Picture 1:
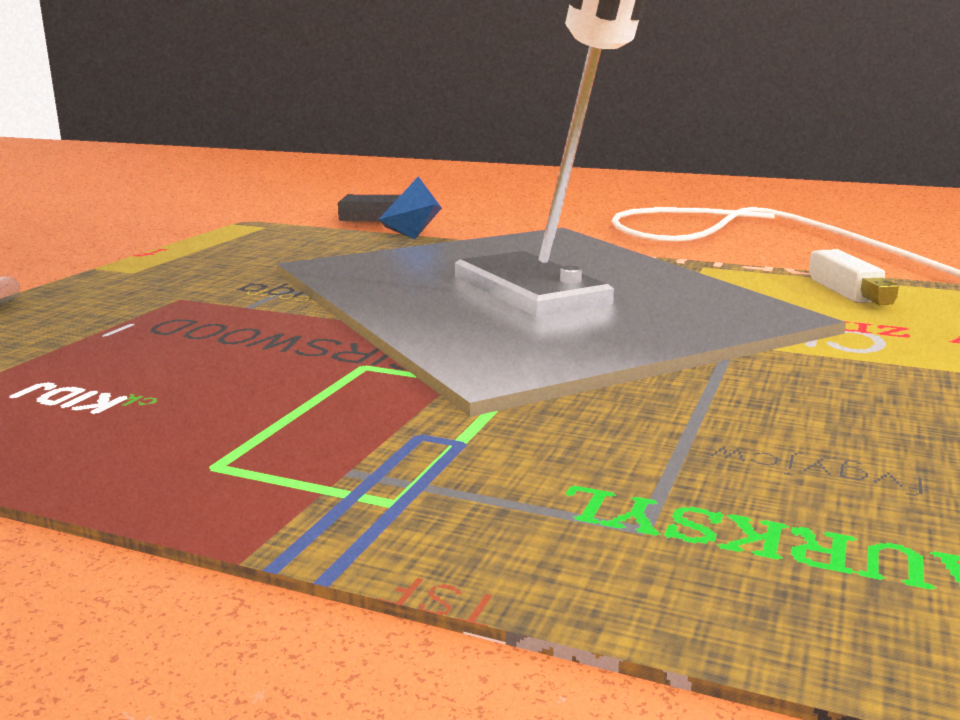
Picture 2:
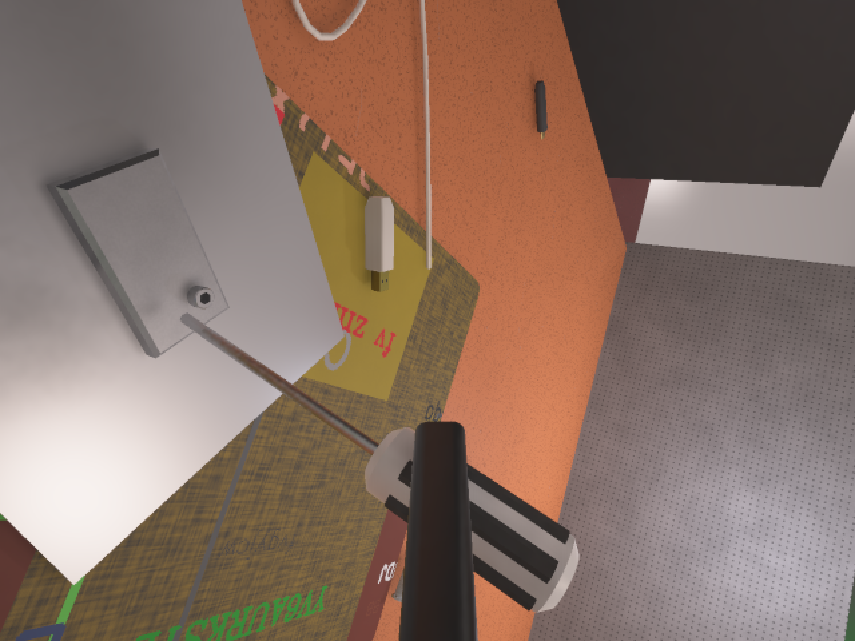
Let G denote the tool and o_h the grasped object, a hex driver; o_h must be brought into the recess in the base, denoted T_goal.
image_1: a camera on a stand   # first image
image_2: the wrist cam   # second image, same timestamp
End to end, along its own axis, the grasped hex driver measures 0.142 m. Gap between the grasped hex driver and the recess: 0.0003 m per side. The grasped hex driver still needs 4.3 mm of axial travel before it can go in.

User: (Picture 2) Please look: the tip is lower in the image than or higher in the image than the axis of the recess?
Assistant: lower

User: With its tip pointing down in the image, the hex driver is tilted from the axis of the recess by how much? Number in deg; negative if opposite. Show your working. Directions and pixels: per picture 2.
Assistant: Tip at (184, 317)
50 mm back along its center line: (297, 395)
If it were straight, that would be at (289, 349)
The difference has a component of 44.8 px down in the image
At about 3.4 px/mm, that's 44.8 / 3.4 = 13.2 mm
Its rear end leans asin(13.2 / 50) = 15° that way, so its tip points up in the image
=> -15

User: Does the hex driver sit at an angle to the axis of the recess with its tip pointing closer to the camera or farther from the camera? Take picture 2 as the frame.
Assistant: closer

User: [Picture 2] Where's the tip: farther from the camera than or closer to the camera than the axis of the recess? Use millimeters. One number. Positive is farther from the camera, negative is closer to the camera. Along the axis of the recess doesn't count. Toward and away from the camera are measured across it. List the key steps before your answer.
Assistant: Picture 2: tip at (184, 317), recess at (205, 298)
Picture 1: tip at (543, 260), recess at (571, 268)
Let g be the gap along the axis, d the offset away from picture 2's camera, and s the offset downward in picture 2
s ≈ 8.3 mm
In picture 2 it looks -4.4 mm out along the axis: 0.59 g + 0.81 d - 0.03 s = -4.4
In picture 1 it looks 2.6 mm out along the axis: 0.97 g - 0.06 d - 0.24 s = 2.6
Solving: g = 4.2 mm, d = -8.2 mm
=> -8.2

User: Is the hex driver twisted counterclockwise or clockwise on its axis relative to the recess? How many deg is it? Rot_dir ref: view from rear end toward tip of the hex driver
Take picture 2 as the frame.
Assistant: Can't tell exactly from this view: somewhere between 25° clockwise and 4° counterclockwise. A closer look or another angle would help.

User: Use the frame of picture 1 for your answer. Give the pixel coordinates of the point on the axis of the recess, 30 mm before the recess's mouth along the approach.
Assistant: (573, 186)

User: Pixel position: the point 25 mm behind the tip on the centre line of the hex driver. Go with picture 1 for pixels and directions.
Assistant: (558, 200)

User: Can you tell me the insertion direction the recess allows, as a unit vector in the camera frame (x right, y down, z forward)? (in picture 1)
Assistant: [0.00, 0.94, 0.35]

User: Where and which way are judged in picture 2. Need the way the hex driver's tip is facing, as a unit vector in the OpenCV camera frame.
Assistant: [-0.83, -0.48, 0.27]

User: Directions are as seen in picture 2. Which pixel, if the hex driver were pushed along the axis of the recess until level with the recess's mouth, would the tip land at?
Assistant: (176, 315)

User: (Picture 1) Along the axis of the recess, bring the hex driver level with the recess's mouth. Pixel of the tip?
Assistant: (543, 271)
